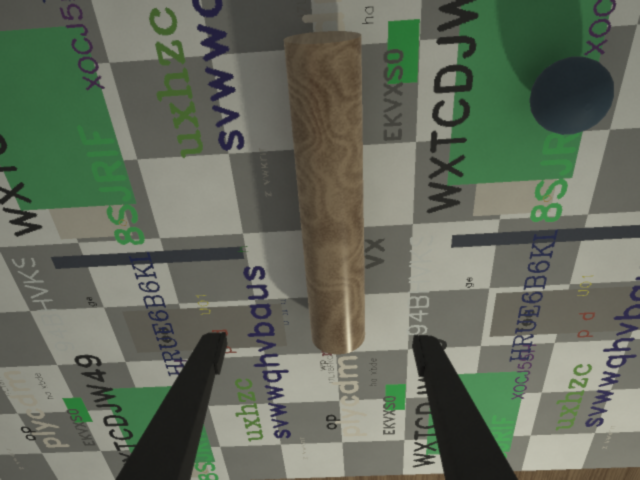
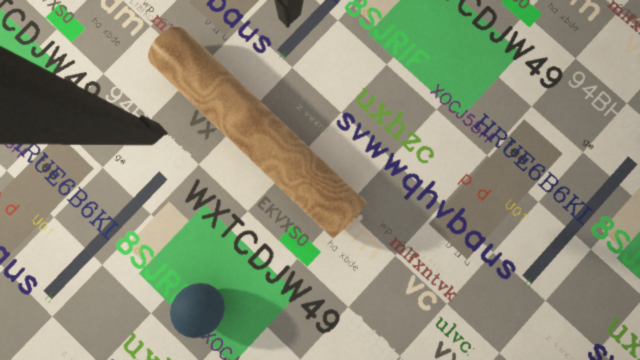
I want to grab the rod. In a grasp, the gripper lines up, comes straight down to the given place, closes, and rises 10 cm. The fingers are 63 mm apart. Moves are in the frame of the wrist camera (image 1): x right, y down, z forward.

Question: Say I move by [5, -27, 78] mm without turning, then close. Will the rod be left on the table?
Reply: No

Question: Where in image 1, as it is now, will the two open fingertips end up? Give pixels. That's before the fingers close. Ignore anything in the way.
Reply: [268, 252] and [393, 253]
